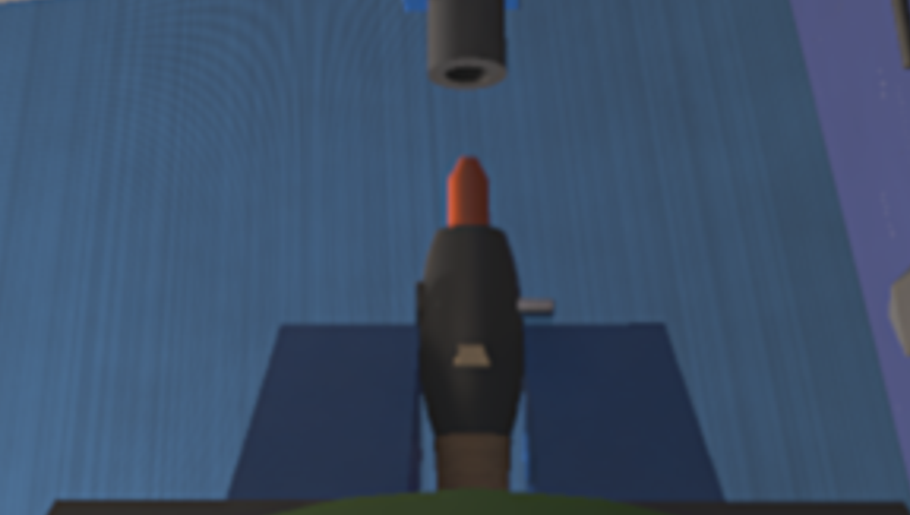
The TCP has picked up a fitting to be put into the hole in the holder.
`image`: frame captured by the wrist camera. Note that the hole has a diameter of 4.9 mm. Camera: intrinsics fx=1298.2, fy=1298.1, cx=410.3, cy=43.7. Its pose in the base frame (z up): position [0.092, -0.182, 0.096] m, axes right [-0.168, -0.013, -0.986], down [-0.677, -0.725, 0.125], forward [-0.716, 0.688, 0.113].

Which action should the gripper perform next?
Shift the fitting 0.003 m further from the camera. Then guide it straight in.
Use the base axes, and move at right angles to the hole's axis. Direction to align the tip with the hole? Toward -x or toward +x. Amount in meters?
-x, 0.003 m
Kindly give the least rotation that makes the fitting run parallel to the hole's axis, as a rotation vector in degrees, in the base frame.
[0, 0, 0]
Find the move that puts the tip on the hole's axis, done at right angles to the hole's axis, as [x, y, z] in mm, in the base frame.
[-3.0, 1.0, 0.4]
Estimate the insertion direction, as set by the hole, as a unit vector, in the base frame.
[0.32, 0.95, -0.07]
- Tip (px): (469, 158)
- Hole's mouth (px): (467, 74)
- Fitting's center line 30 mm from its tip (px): (472, 454)
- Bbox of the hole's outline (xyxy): [445, 66, 489, 83]
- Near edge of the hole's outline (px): (467, 65)
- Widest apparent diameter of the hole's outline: 44 px
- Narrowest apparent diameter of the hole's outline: 17 px
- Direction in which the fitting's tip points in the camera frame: [0.01, -0.91, 0.42]
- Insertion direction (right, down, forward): [0.00, -0.91, 0.41]
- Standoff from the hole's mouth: 0.011 m
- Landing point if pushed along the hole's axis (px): (467, 63)
